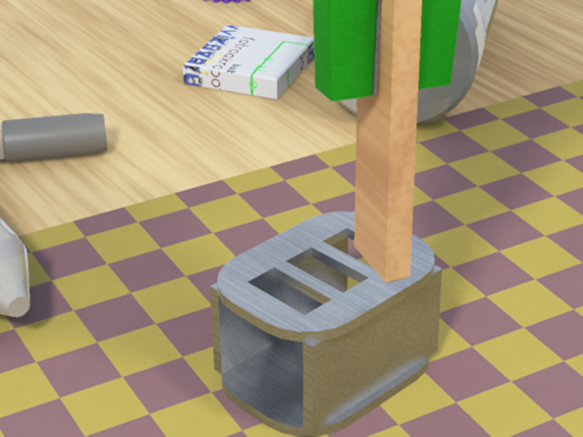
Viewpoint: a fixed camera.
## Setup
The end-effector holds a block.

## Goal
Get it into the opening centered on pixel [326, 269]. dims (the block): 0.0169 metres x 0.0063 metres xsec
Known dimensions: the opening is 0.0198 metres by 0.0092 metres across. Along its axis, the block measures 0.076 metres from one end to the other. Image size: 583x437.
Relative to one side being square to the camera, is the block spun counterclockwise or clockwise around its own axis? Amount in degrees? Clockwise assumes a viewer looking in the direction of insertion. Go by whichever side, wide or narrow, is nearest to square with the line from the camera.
27 deg counterclockwise

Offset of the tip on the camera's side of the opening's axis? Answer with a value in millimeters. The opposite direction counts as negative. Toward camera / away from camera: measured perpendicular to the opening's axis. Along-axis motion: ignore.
12.6

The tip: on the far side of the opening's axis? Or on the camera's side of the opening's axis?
Camera's side

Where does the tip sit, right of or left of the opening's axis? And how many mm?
13.1 mm right

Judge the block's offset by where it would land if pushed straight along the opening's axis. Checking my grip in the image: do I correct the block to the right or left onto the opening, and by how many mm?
Left, 13.1 mm

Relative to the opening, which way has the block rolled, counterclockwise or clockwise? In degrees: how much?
22 deg clockwise
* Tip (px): [381, 264]
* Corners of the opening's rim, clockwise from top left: [285, 261], [311, 247], [369, 277], [343, 292]
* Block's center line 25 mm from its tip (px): [384, 171]
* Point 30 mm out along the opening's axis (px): [327, 162]
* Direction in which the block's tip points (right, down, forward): [0.01, 0.85, 0.52]
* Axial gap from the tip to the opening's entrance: 10.1 mm
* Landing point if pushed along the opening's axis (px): [380, 299]
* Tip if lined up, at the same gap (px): [327, 234]
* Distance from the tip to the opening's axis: 18.2 mm
